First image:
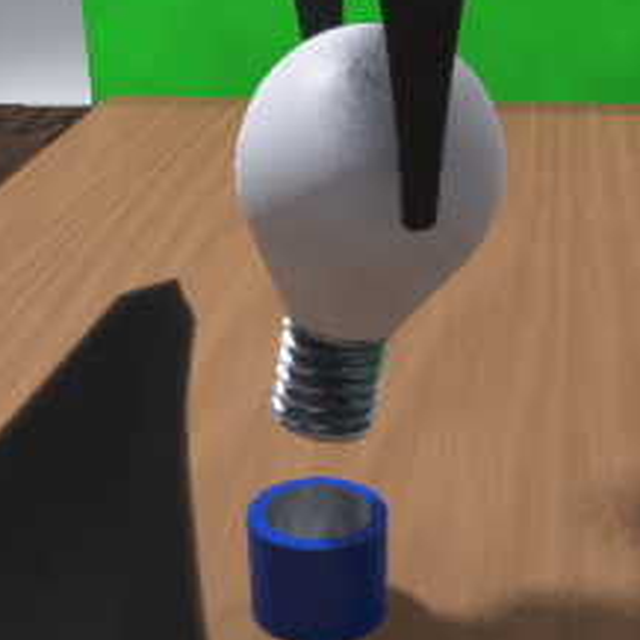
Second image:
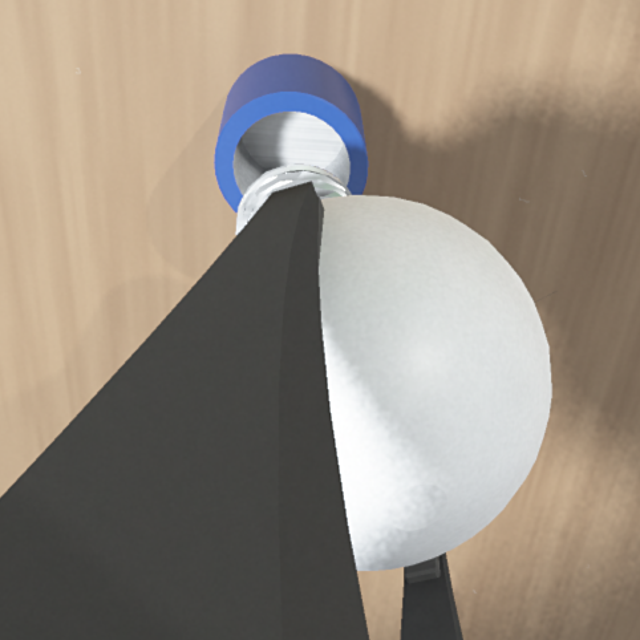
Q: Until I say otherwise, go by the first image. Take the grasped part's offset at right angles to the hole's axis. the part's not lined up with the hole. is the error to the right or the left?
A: to the right

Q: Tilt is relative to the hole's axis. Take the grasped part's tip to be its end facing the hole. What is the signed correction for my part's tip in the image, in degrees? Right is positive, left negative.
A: 11°

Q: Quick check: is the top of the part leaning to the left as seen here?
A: No.
